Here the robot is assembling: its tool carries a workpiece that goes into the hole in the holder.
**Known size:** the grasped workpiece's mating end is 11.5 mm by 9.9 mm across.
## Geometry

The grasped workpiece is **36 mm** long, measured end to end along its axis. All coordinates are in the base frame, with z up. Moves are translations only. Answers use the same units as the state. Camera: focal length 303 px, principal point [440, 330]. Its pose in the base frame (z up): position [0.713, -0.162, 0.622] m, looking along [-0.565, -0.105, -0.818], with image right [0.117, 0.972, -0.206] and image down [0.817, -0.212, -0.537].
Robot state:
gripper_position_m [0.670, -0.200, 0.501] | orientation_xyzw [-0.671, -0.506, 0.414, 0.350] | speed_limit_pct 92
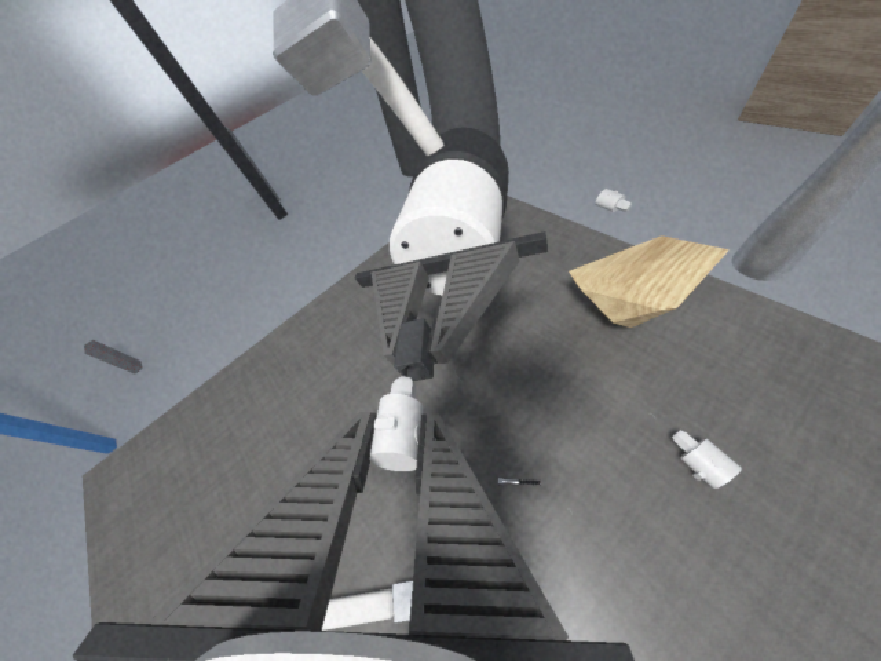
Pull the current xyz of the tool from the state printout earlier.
[0.670, -0.200, 0.501]
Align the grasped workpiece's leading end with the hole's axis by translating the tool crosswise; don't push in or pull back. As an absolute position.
[0.670, -0.194, 0.507]
